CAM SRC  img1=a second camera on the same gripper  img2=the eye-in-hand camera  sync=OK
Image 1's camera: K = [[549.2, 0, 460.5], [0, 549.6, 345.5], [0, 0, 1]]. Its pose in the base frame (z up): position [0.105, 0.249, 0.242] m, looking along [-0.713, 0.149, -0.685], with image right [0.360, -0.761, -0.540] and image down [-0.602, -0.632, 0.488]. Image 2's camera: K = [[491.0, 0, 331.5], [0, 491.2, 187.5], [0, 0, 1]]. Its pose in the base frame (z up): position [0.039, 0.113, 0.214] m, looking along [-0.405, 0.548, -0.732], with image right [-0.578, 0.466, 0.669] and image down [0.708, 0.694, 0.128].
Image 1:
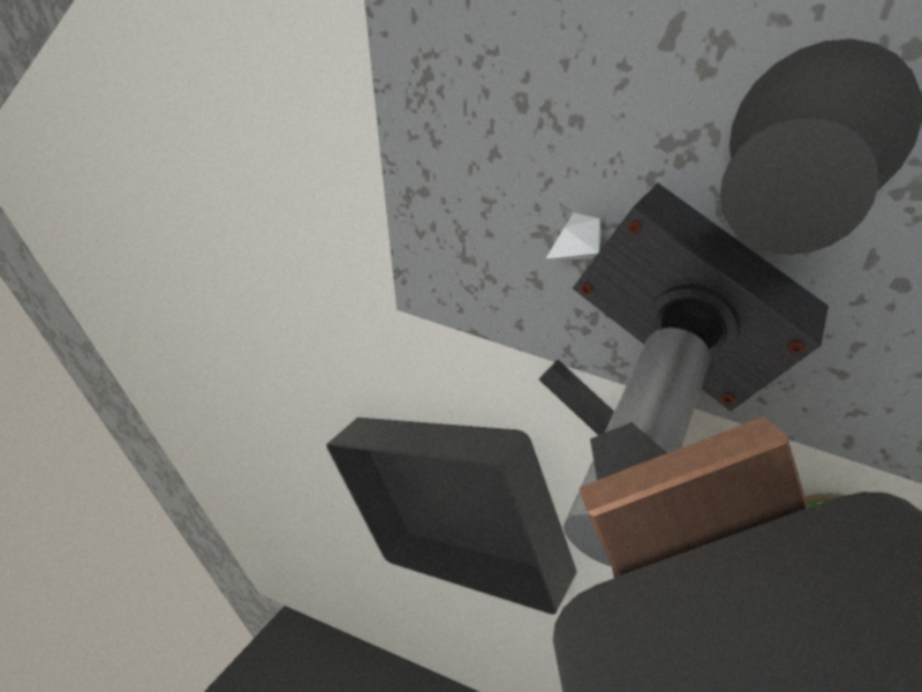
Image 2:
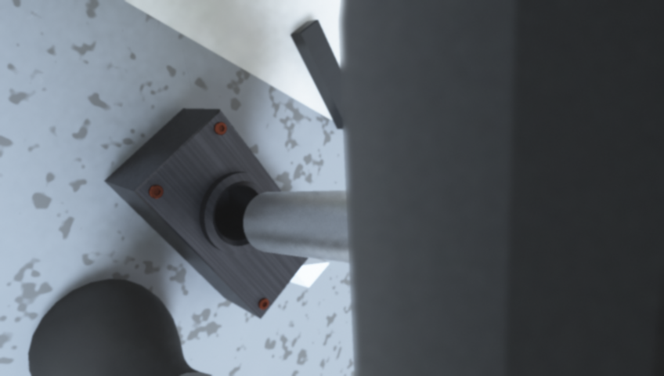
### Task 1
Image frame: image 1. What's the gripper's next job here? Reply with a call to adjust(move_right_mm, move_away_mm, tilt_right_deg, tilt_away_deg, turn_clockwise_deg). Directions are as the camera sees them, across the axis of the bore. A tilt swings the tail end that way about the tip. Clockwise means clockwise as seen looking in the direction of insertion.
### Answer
adjust(0.0, -0.1, -5, -7, 0)
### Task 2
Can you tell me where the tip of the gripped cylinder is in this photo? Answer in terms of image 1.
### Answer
[676, 353]
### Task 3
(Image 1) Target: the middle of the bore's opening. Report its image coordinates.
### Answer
[689, 328]
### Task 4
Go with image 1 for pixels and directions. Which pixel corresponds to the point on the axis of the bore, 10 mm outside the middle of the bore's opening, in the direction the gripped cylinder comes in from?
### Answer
[683, 340]
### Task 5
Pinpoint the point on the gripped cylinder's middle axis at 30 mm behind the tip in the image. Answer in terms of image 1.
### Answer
[655, 407]
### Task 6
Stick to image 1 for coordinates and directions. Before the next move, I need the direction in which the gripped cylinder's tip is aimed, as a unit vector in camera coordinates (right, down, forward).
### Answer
[0.48, -0.61, 0.63]
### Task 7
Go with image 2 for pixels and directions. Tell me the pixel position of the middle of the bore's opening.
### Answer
[242, 213]
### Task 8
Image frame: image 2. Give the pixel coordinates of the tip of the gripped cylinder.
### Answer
[269, 221]
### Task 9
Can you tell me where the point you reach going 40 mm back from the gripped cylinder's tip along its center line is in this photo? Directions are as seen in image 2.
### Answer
[338, 225]
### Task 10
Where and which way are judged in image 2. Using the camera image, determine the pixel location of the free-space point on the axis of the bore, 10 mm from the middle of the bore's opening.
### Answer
[255, 217]
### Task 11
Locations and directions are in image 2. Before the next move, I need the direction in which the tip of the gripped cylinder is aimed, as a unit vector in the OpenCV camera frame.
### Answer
[-0.67, 0.02, 0.75]
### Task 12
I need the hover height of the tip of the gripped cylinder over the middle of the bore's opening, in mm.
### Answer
19.6 mm
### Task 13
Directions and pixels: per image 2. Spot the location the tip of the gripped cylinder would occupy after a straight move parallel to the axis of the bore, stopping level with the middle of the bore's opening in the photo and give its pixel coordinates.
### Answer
[242, 213]
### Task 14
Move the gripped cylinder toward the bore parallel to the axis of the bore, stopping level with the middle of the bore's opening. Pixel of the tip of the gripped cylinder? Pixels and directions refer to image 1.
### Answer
[689, 329]
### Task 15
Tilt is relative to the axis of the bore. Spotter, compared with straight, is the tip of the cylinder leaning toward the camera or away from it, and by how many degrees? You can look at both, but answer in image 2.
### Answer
Away from the camera, 3°
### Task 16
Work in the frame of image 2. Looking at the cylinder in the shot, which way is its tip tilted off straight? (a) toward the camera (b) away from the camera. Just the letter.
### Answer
b
